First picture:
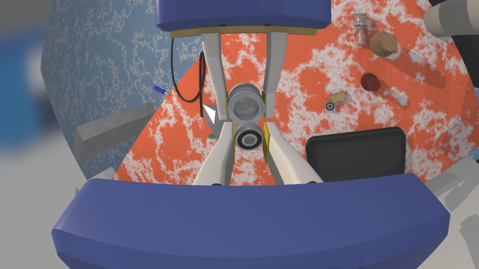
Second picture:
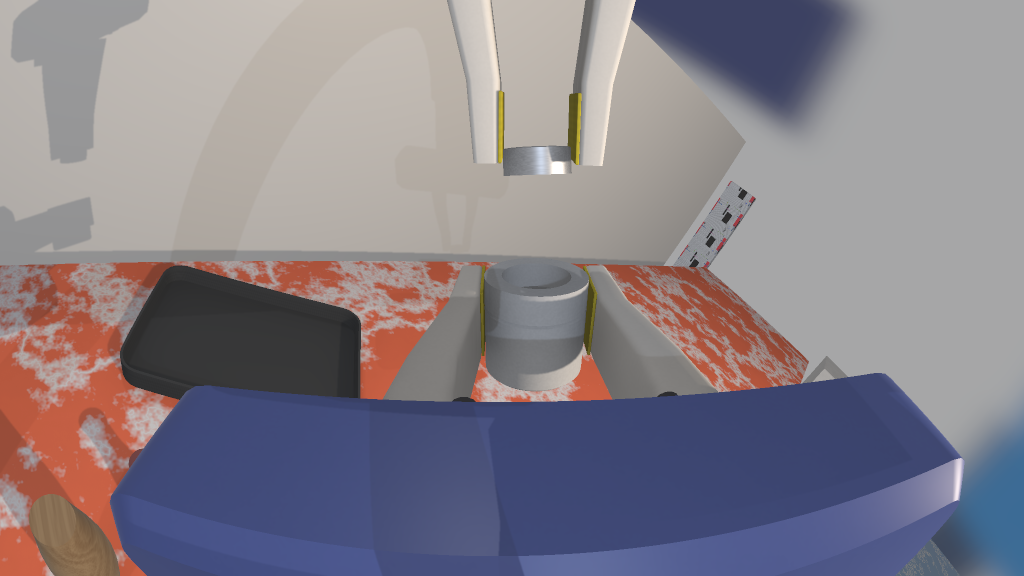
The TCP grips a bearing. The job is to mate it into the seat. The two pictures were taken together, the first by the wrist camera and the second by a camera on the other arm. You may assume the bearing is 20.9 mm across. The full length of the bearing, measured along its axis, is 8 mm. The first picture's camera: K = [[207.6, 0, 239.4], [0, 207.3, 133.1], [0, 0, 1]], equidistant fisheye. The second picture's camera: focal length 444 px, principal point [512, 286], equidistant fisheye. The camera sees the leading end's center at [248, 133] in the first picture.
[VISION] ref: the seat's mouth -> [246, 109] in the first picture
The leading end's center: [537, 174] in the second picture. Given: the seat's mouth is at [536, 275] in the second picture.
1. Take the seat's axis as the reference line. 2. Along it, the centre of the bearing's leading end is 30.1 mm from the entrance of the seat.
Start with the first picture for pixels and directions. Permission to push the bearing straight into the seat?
No. Swing the bearing's back end 9° toward the camera, pivoting on its leading end. Move the bearing 1.0 mm right and 7.9 mm toward the camera. Then push it straight in.
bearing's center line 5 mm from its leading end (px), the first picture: [249, 137]
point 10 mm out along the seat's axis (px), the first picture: [246, 113]
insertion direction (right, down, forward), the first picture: [-0.02, -0.47, 0.88]
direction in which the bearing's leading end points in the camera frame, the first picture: [-0.08, -0.59, 0.80]
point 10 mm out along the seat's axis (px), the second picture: [537, 244]
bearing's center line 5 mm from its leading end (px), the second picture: [537, 158]
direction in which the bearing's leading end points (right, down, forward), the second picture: [0.05, 0.97, 0.25]
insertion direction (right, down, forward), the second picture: [-0.01, 0.92, 0.39]
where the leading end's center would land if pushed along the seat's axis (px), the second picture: [535, 266]
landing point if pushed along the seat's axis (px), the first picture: [246, 117]
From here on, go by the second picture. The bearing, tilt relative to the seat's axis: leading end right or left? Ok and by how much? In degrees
4° right
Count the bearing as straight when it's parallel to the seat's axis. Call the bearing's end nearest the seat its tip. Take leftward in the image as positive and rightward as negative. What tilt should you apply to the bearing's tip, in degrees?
4°
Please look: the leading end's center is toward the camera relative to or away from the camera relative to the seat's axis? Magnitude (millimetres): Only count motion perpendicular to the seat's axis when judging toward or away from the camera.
7.9 mm away
